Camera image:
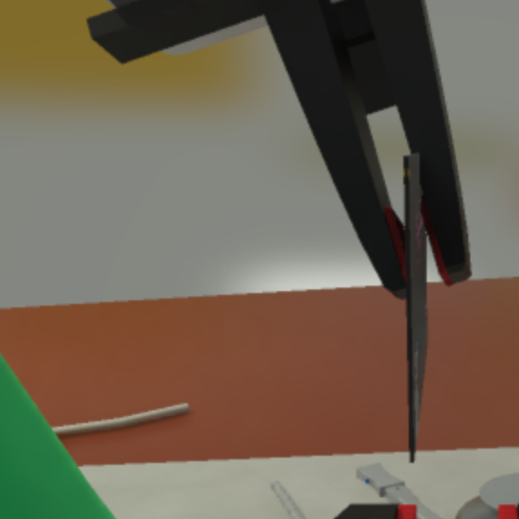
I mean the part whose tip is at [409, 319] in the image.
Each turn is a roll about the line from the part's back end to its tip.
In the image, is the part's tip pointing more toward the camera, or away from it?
Toward
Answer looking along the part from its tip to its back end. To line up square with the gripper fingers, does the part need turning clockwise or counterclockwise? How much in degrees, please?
Counterclockwise, 17°
